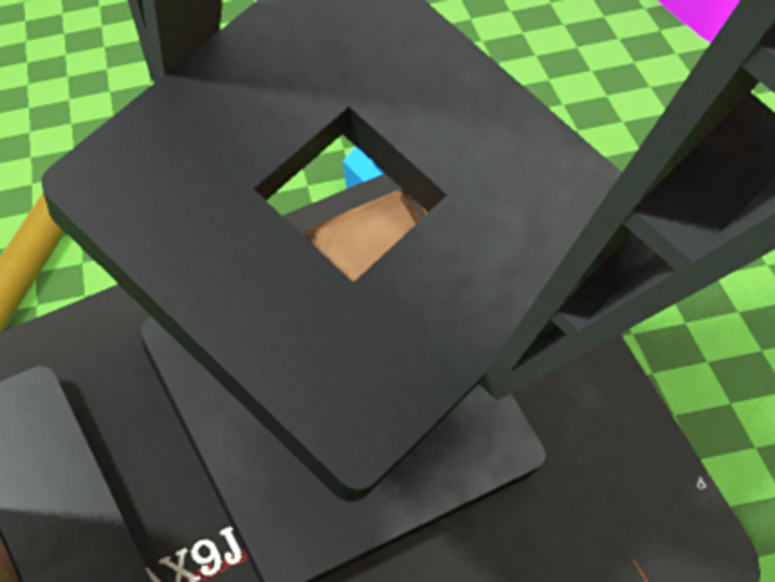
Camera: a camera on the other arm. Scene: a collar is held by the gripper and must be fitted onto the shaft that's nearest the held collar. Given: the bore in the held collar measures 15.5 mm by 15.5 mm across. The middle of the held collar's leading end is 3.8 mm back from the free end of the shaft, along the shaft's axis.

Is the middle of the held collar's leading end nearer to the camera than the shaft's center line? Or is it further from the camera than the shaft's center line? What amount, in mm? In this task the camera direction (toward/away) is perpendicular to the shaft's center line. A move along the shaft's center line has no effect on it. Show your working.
Leading end at x=344, y=217, shaft at x=383, y=245
Gap along the axis ≈ 3.8 mm
Pushed straight on, it lands at x=341, y=233
Its miss has a component of 2.0 px further from the camera
Scale that way ≈ 7.37 px/mm
Offset = 2.0 / 7.37 = 0.3 mm
Answer: further, 0.3 mm
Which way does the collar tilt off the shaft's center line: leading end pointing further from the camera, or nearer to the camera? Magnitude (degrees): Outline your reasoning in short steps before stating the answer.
Leading end at x=344, y=217
10 mm back along its center line: x=355, y=174
If it were straight, that would be at x=353, y=171
The difference has a component of 2.8 px nearer to the camera
At about 7.98 px/mm, that's 2.8 / 7.98 = 0.4 mm
Its back end leans asin(0.4 / 10) = 2° that way, so its leading end points further from the camera
Answer: further, 2 deg
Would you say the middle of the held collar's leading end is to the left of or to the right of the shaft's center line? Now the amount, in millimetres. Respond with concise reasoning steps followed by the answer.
Leading end at x=344, y=217, shaft at x=383, y=245
Gap along the axis ≈ 3.8 mm
Pushed straight on, it lands at x=341, y=233
Its miss has a component of 44.5 px to the left
Scale that way ≈ 8.32 px/mm
Offset = 44.5 / 8.32 = 5.3 mm
Answer: left, 5.3 mm
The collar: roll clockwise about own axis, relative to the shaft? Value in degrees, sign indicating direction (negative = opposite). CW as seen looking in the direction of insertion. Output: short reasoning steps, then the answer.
Across its leading end, its midline runs from x=195, y=80 to x=501, y=362
Matched to the shaft, that would run from x=251, y=48 to x=445, y=400
So it's rolled about 19° anticlockwise
Answer: -19
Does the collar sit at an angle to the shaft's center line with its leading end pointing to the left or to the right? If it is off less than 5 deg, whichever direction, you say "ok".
ok
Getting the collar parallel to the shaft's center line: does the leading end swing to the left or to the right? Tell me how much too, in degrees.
right, 2 deg
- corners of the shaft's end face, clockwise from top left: x=329, y=228, x=400, y=198, x=438, y=263, x=367, y=294
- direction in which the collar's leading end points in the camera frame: [-0.08, 0.28, 0.96]
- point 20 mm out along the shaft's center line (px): x=410, y=153
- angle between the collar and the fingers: 0 deg
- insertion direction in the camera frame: [-0.07, 0.32, 0.94]
